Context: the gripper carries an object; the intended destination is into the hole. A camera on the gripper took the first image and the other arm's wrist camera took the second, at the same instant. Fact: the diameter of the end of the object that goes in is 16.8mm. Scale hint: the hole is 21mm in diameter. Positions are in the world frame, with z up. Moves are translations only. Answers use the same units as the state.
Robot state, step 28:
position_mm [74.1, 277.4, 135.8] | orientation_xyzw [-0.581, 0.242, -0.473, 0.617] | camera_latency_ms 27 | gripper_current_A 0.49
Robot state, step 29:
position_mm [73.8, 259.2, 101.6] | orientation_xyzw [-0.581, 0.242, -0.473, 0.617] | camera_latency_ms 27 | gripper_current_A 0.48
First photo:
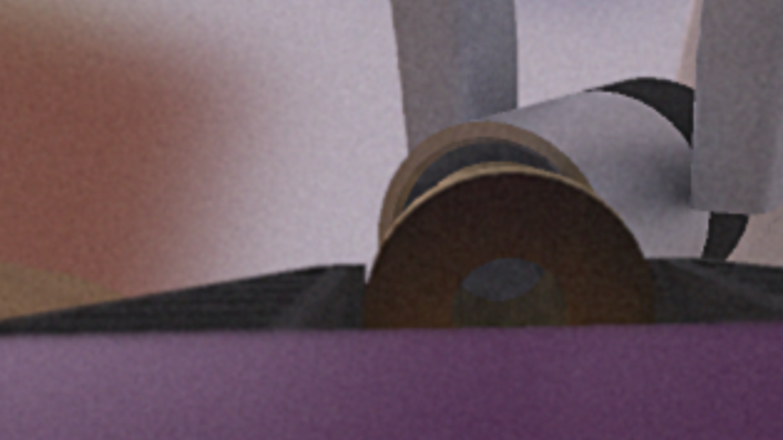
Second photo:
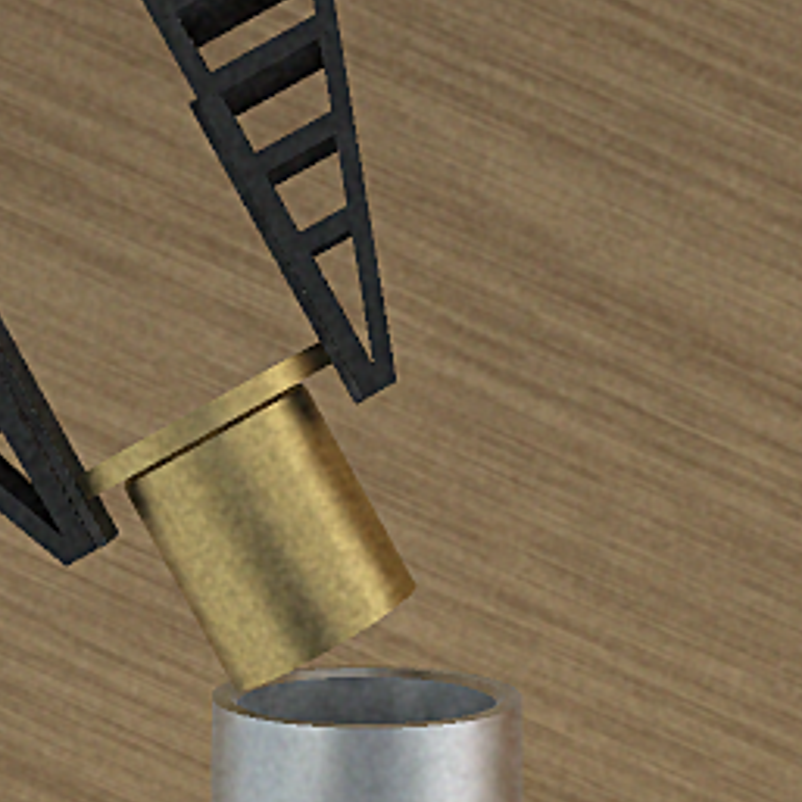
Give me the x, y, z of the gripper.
[73.8, 259.2, 101.6]
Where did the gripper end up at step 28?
[74.1, 277.4, 135.8]
